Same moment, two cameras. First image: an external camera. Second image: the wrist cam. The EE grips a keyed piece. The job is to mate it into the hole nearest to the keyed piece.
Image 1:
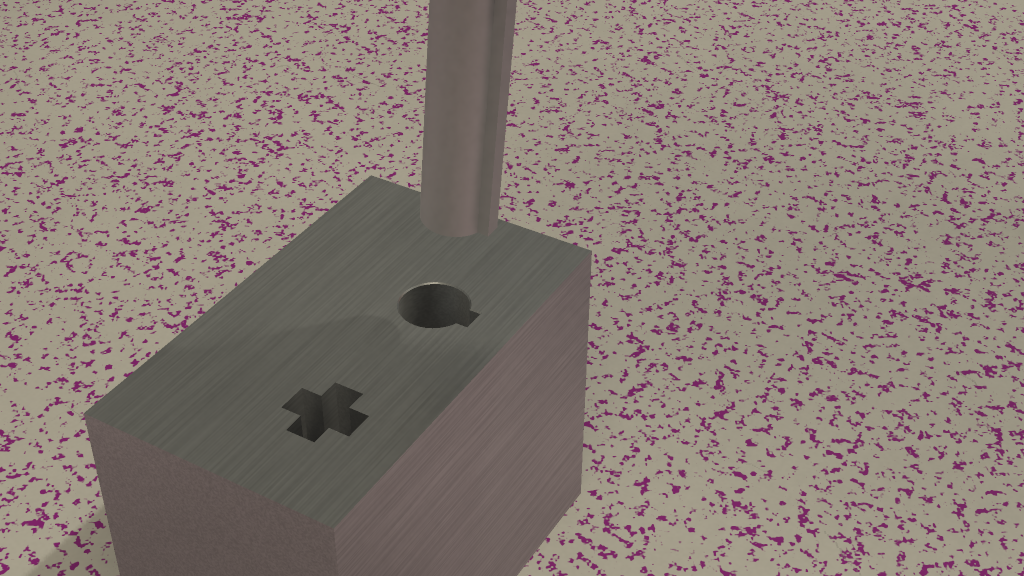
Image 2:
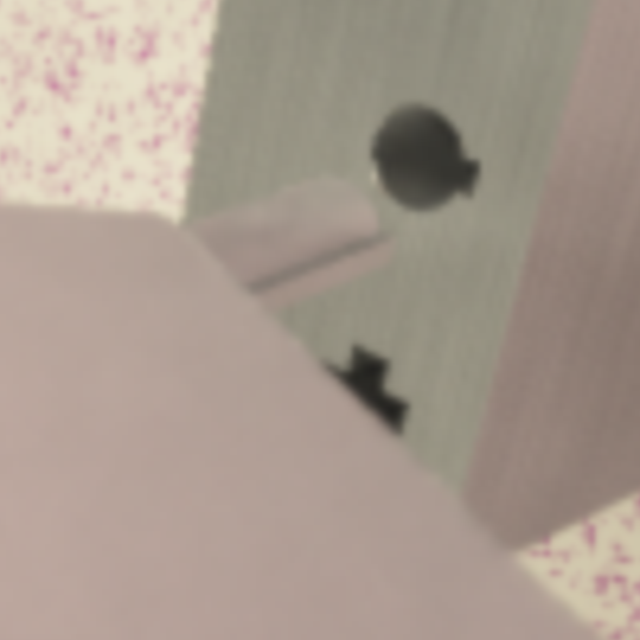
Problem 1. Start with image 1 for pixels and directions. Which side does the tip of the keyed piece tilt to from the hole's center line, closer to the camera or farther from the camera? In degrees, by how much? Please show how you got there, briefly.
Tip at [454, 215]
20 mm back along its center line: [462, 87]
If it were straight, that would be at [451, 83]
The difference has a component of 4.2 px closer to the camera
At about 4.07 px/mm, that's 4.2 / 4.07 = 1.0 mm
Its rear end leans asin(1.0 / 20) = 3° that way, so its tip points farther from the camera
=> Farther, 3 deg
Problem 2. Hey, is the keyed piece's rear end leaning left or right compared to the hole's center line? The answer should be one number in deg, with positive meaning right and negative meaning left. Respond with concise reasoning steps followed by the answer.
Tip at [454, 215]
20 mm back along its center line: [462, 87]
If it were straight, that would be at [451, 83]
The difference has a component of 10.8 px right
At about 8.09 px/mm, that's 10.8 / 8.09 = 1.3 mm
Its rear end leans asin(1.3 / 20) = 4° that way, so its tip points left
=> 4
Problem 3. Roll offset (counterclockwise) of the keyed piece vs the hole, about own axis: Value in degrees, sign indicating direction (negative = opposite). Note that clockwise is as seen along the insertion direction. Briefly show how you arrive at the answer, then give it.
Across its tip, its midline runs from [420, 201] to [487, 230]
Matched to the hole, that would run from [420, 201] to [487, 230]
So it's rolled about 0°
=> 0
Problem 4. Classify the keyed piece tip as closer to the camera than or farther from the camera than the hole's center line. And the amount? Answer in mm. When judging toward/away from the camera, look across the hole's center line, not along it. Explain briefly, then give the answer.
Image 1: tip at [454, 215], hole at [434, 304]
Image 2: tip at [333, 227], hole at [416, 158]
Let g be the gap along the axis, d the offset away from image 1's camera, and s the offset to the right in image 1
s ≈ 3.0 mm
In image 1 it looks 11.6 mm out along the axis: 0.79 g + 0.62 d - 0.01 s = 11.6
In image 2 it looks 3.9 mm across the axis (down is positive): -1.0 d - 0.03 s = 3.9
Solving: g = 17.9 mm, d = -4.0 mm
=> Closer, 4.0 mm
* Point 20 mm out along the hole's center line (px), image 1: [430, 186]
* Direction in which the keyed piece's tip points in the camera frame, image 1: [-0.07, 0.76, 0.64]
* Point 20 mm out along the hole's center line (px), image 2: [279, 195]
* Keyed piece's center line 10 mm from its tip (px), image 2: [266, 252]
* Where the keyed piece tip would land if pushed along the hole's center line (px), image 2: [455, 191]
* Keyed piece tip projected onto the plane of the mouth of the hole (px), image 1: [456, 321]
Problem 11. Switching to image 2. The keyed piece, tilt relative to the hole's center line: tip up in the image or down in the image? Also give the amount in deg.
Up, 3 deg
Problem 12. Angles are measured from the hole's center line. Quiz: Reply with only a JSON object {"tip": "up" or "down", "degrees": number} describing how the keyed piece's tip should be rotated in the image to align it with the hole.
{"tip": "down", "degrees": 3}
